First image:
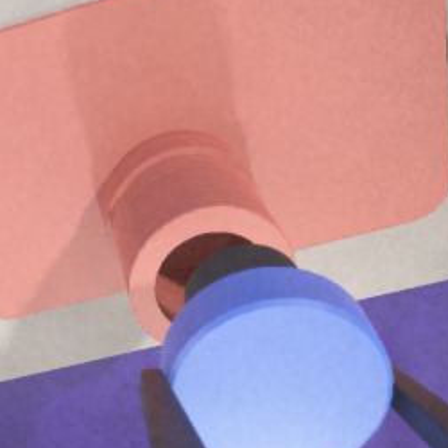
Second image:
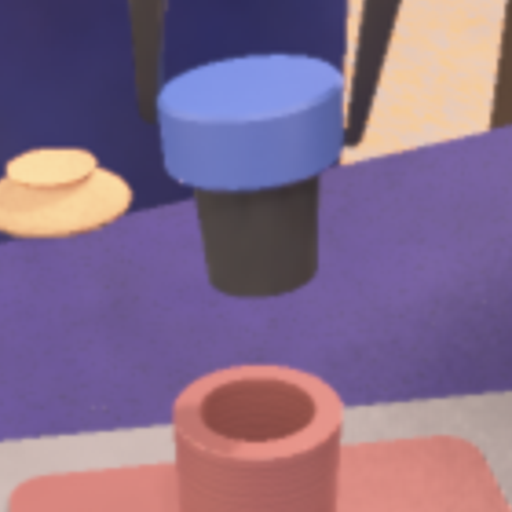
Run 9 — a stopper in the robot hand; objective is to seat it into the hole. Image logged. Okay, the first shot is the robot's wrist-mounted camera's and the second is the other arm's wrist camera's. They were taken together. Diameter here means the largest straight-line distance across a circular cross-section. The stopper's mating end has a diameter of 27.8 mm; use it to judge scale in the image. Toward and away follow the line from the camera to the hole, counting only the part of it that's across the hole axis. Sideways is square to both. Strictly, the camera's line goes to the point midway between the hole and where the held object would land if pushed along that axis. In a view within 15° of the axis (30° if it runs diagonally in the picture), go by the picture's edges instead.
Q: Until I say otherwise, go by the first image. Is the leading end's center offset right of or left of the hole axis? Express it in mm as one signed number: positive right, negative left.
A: 5.2
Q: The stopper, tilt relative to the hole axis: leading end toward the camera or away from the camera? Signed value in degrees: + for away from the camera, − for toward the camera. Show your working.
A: If it were straight, the stopper would be seen about 30° from end-on
It's seen about 27° from end-on
Its tail end leans 30 - 27 = 3° toward the camera, so its leading end points away from the camera
Answer: 3
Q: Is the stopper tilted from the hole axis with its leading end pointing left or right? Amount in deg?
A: 3° right
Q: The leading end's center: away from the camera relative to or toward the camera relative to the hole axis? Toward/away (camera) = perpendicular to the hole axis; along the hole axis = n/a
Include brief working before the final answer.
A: The first image: leading end at [243, 297], hole at [211, 284]
The second image: leading end at [262, 272], hole at [257, 408]
Let g be the gap along the axis, d the offset away from the first image's camera, and s the offset to the right in the first image
s ≈ 5.2 mm
In the first image it looks 5.4 mm out along the axis: 0.48 g + 0.88 d - 0.02 s = 5.4
In the second image it looks 30.9 mm out along the axis: 0.84 g - 0.5 d + 0.19 s = 30.9
Solving: g = 29.7 mm, d = -9.9 mm
Answer: toward
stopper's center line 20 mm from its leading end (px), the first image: [258, 341]
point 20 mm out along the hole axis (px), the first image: [228, 321]
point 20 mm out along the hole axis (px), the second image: [257, 334]
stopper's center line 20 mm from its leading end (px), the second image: [256, 186]
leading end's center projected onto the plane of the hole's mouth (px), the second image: [262, 384]
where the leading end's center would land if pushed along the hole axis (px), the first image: [217, 243]
